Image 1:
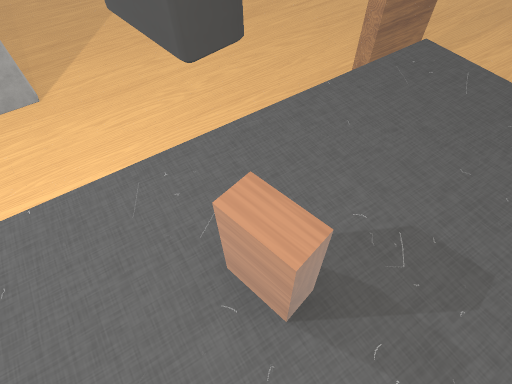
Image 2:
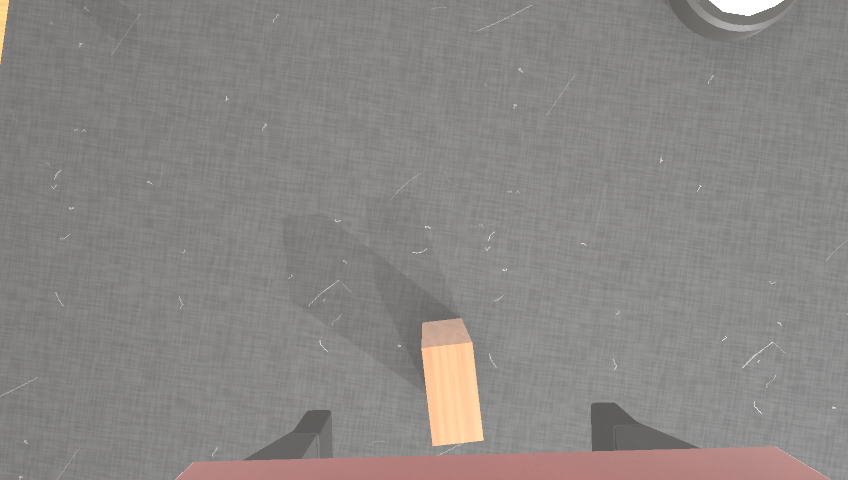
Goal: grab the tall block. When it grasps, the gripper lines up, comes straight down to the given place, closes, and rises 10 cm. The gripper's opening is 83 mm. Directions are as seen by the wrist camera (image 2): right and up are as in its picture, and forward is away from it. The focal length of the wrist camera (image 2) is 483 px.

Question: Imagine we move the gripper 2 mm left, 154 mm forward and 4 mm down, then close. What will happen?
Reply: It's held firmly, and lifts cleanly.

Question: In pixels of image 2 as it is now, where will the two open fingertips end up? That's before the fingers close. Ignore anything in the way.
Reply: (375, 345) and (505, 341)
